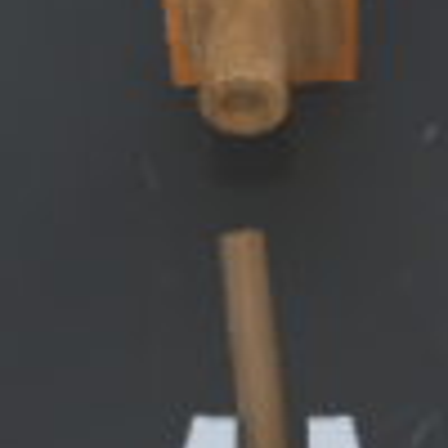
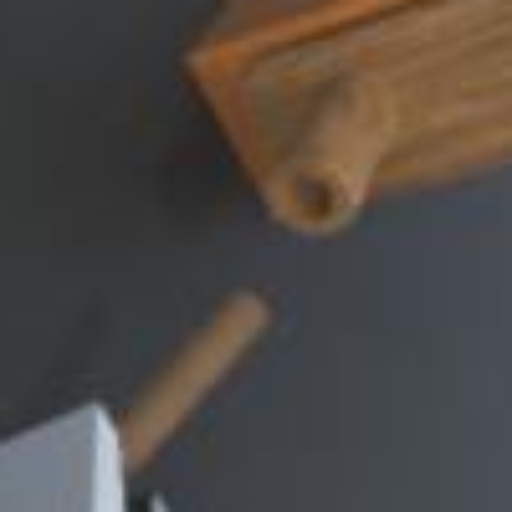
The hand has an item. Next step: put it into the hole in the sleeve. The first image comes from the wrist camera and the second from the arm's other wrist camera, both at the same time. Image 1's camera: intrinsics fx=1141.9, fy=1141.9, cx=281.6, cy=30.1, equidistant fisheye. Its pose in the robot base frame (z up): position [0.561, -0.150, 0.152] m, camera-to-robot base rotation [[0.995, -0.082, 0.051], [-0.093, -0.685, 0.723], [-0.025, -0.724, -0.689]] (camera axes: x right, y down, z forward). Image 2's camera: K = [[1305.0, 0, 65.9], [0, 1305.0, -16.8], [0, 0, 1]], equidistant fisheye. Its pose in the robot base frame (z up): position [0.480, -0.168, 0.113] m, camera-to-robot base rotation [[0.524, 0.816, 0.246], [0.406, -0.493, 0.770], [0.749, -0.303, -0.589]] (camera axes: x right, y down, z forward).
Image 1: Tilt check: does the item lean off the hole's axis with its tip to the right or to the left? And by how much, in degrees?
7° left
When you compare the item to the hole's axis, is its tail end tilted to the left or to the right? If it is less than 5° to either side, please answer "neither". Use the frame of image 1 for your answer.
right
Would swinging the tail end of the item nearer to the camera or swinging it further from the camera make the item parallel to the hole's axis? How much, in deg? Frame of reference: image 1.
24° nearer
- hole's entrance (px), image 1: (244, 106)
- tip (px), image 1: (241, 236)
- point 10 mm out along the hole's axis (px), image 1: (243, 157)
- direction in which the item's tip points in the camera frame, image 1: [-0.11, -0.92, 0.38]
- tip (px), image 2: (249, 306)
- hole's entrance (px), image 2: (307, 197)
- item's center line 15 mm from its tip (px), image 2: (171, 393)
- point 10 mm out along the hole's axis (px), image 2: (284, 239)
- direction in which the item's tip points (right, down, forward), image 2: [0.67, -0.59, 0.46]
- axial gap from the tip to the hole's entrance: 24.4 mm
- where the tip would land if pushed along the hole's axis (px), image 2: (311, 196)
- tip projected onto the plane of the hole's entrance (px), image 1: (244, 103)
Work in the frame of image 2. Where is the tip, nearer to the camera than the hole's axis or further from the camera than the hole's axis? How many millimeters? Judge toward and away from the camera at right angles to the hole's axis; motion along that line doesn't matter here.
0.4 mm nearer
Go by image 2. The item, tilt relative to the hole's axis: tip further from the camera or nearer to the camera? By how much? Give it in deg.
22° nearer
